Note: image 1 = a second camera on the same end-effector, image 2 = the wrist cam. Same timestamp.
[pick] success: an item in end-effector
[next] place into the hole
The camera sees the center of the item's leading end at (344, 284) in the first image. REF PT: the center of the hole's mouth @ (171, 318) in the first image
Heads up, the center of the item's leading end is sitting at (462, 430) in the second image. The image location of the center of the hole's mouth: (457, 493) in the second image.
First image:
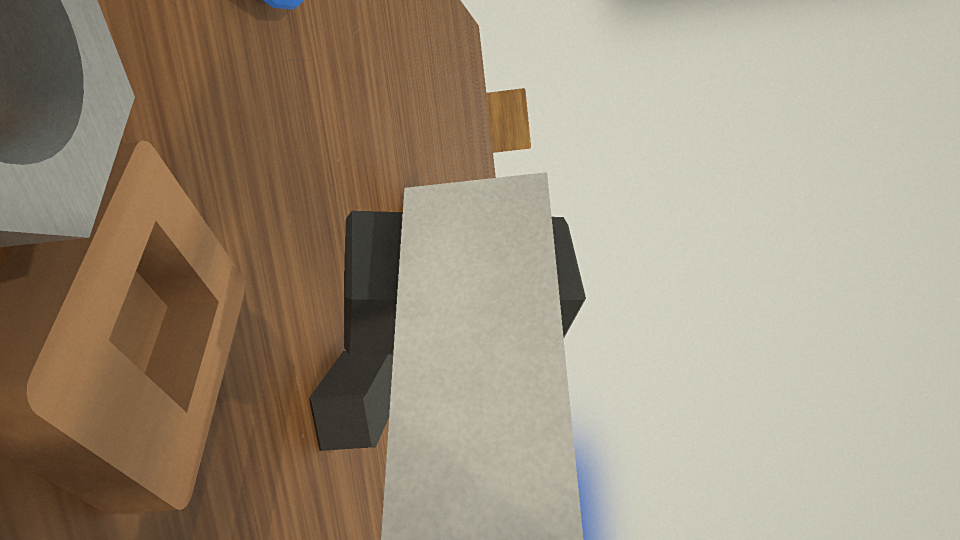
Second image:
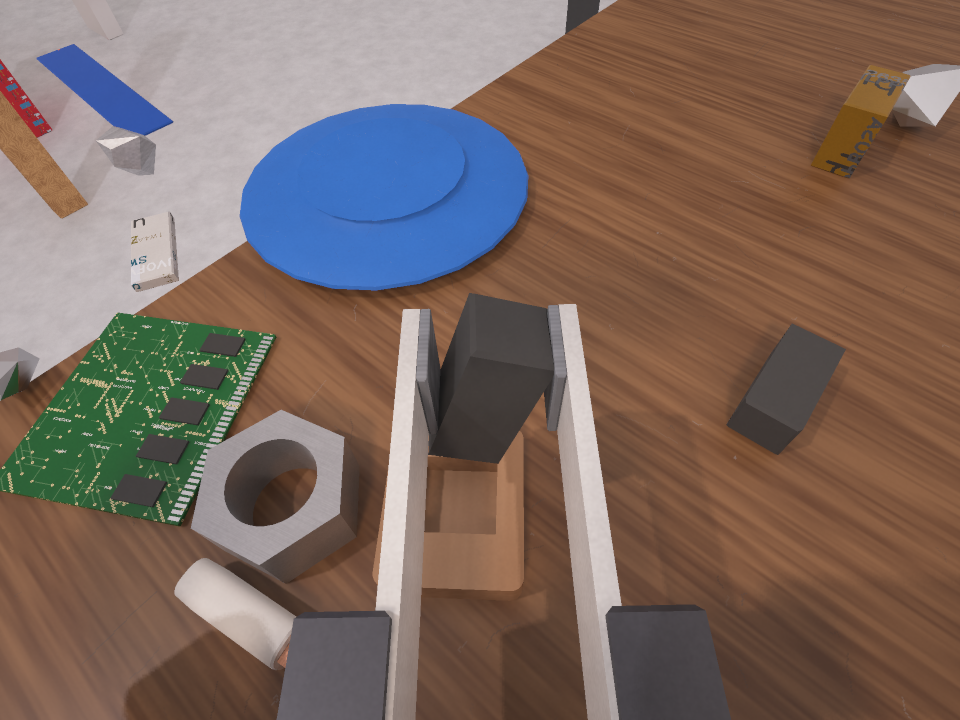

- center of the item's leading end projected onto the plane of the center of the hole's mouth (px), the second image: (468, 474)
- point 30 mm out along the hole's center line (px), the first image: (354, 301)
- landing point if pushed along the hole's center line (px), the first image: (189, 298)

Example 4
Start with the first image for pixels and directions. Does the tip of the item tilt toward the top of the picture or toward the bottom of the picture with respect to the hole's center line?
up
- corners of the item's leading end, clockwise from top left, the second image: (433, 401), (490, 409), (493, 461), (431, 453)
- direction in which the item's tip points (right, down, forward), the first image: [-0.98, -0.01, -0.21]
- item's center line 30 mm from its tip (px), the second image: (500, 352)

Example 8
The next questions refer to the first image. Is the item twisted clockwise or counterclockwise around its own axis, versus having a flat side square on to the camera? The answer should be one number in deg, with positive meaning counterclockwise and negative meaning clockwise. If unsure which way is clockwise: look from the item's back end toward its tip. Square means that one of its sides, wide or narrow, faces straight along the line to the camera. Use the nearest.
-34.4
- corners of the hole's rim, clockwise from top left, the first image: (155, 220), (218, 301), (186, 412), (108, 340)

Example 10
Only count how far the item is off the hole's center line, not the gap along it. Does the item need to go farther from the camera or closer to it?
Closer to the camera, by 6 mm.

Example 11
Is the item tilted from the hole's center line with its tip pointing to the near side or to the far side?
near side

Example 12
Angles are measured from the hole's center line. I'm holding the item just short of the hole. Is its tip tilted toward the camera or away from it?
Toward the camera.
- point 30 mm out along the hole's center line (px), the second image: (448, 446)
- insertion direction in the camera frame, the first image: [-0.99, 0.09, 0.11]
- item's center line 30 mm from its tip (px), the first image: (522, 285)

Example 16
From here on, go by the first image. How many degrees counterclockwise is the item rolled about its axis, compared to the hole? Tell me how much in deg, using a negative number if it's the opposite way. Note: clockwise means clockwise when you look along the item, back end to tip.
3.2

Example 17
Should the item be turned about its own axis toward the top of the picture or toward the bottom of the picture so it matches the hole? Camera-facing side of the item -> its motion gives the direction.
up

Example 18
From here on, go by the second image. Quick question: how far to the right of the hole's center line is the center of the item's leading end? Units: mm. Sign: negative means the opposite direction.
4

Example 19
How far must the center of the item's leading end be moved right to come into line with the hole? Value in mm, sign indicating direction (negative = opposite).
-4
